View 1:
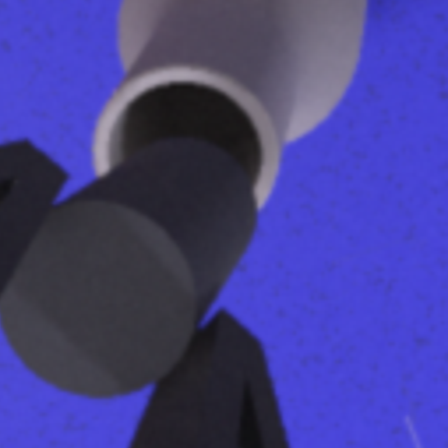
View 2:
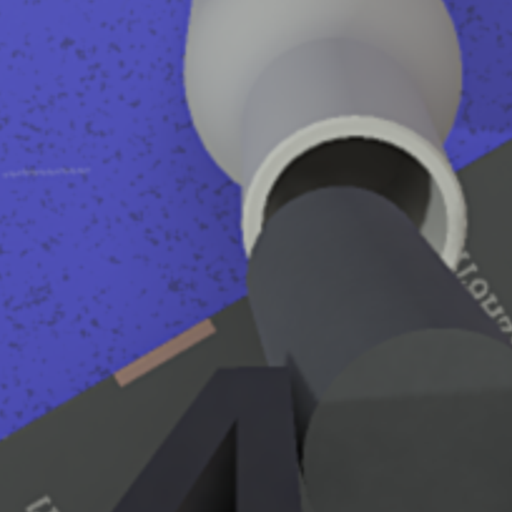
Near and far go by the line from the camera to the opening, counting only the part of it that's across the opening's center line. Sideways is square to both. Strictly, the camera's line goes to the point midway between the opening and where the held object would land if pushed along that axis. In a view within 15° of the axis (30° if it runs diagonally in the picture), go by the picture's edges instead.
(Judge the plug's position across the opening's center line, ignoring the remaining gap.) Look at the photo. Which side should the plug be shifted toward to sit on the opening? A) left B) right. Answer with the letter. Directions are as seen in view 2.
B

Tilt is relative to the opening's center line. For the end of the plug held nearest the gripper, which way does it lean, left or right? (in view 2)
right

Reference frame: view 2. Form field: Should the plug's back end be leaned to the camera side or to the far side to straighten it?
The back end should be leaned 2° to the camera side.
